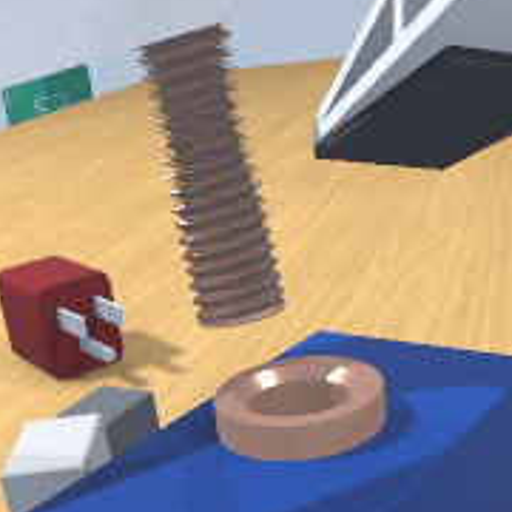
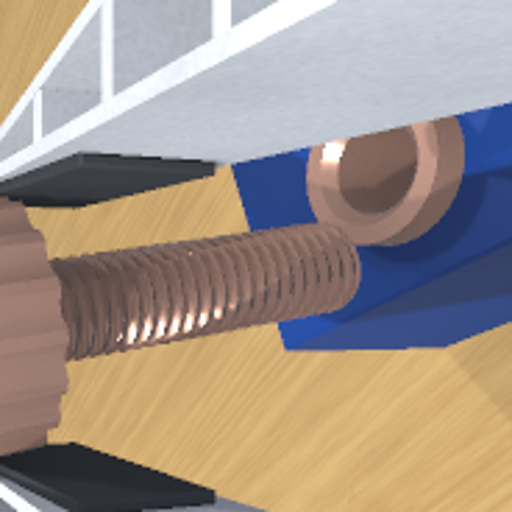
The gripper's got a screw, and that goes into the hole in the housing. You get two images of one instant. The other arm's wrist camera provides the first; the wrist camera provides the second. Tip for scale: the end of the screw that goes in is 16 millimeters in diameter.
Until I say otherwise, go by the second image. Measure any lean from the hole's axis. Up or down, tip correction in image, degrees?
Down 8°
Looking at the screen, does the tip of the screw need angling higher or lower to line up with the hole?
Lower
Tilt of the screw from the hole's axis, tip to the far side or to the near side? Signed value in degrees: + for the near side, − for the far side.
-2
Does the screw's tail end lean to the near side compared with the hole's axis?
yes
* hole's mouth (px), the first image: [297, 388]
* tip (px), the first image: [242, 315]
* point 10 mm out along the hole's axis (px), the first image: [290, 329]
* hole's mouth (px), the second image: [366, 166]
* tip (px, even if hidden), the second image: [324, 266]
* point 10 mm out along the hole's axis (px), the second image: [320, 163]
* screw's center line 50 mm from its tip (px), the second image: [68, 308]
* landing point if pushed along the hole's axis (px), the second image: [360, 267]
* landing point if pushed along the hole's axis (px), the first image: [248, 358]
